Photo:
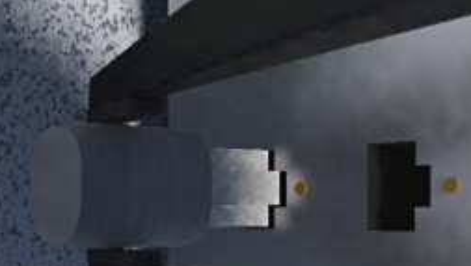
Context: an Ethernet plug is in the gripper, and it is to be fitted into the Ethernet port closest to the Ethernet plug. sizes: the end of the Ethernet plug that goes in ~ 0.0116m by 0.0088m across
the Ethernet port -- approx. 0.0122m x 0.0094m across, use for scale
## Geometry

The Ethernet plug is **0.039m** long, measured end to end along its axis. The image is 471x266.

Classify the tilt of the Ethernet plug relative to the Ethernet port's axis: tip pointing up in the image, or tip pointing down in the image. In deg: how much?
0°
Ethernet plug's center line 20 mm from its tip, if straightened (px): [158, 186]
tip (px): [251, 188]
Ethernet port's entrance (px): [256, 189]
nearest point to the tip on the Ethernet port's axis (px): [251, 189]
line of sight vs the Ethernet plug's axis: 41°
